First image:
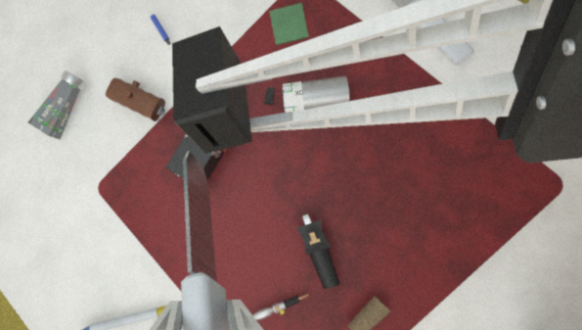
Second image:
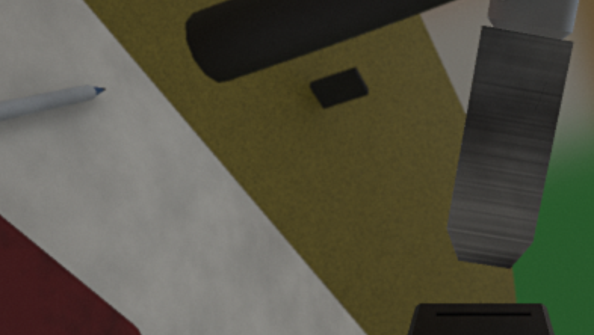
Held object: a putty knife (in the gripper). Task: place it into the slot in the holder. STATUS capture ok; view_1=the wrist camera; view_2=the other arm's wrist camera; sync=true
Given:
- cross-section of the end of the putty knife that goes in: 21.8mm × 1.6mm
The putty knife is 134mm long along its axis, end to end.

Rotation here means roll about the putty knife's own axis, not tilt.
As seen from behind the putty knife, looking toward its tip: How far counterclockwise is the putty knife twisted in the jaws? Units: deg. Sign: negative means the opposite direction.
26
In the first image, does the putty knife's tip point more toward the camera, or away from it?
Away
